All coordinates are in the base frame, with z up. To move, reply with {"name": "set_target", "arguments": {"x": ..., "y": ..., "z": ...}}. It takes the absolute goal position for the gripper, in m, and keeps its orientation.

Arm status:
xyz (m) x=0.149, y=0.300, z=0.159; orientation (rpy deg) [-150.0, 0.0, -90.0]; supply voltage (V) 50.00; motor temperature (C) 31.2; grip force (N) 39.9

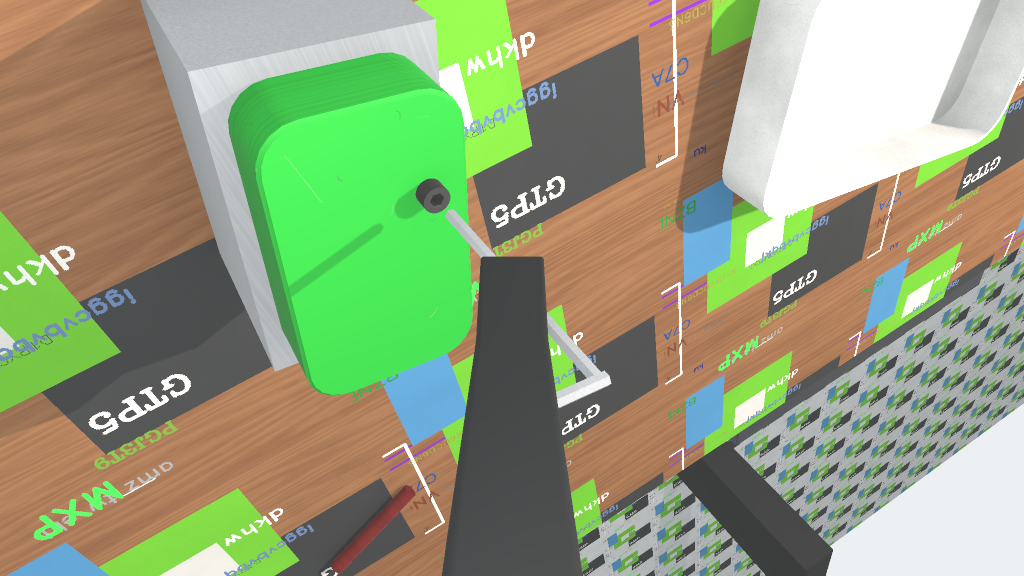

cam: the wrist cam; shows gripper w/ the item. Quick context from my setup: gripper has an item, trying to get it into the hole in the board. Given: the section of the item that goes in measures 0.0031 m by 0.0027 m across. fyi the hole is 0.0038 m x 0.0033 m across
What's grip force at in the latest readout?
39.9 N

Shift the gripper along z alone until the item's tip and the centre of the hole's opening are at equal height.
{"name": "set_target", "arguments": {"x": 0.149, "y": 0.300, "z": 0.152}}
